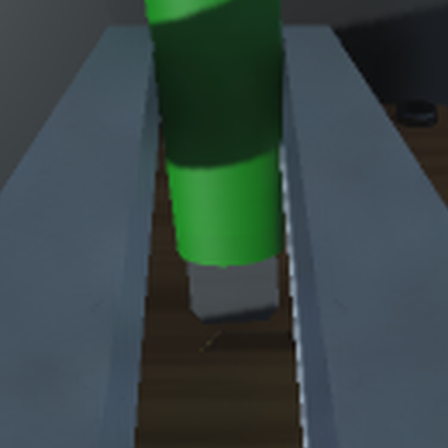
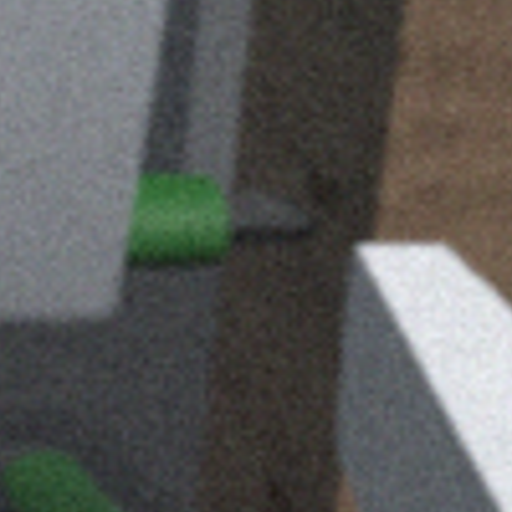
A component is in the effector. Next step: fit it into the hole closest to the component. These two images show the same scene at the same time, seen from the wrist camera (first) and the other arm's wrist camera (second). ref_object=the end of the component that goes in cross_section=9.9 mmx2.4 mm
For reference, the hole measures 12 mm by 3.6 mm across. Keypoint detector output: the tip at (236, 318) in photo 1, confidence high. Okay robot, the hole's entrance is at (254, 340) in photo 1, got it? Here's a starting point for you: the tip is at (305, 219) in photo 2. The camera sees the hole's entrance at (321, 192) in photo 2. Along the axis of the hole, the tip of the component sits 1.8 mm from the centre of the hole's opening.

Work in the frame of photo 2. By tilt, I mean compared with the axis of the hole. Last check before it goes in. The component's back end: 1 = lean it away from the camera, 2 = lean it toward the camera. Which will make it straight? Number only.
1
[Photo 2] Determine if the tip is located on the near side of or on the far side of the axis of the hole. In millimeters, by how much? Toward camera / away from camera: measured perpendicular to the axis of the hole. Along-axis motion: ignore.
near side, 1 mm
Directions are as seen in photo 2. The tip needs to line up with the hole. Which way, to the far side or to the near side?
far side
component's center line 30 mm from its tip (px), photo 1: (219, 78)
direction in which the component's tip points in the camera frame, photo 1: [0.07, 0.91, 0.42]
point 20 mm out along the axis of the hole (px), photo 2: (113, 189)
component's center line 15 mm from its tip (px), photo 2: (152, 221)
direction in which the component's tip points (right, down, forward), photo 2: [0.98, -0.03, 0.18]
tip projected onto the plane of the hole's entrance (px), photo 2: (324, 219)
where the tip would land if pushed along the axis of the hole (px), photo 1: (236, 330)
